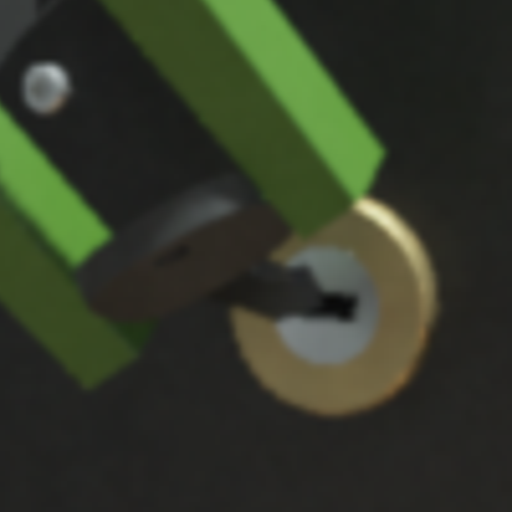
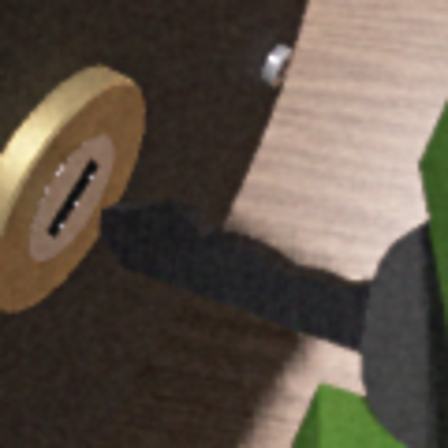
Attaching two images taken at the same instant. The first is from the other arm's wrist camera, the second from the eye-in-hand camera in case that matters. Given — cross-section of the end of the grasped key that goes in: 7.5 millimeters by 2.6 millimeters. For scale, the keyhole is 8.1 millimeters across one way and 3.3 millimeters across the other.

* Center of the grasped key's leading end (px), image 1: x=308, y=299
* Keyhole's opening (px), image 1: x=325, y=306
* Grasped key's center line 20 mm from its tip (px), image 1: x=250, y=275
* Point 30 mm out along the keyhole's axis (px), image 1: x=199, y=331
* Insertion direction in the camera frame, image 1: [0.44, -0.15, 0.88]
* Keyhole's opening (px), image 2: x=72, y=198
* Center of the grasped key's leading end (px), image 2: x=107, y=216
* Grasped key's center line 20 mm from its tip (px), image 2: x=291, y=281
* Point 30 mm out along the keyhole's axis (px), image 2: x=344, y=350
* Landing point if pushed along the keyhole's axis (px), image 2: x=69, y=195
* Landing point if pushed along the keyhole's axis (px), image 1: x=325, y=295

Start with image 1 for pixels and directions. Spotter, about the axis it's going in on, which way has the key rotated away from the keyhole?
Counterclockwise

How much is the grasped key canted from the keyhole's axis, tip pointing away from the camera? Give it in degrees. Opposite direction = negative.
+10.4

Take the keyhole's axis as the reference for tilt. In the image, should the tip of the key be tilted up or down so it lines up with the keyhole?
up

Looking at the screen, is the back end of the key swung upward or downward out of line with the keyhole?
upward

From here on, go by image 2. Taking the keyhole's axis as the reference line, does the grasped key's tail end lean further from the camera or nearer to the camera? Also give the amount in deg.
12.1 degrees nearer
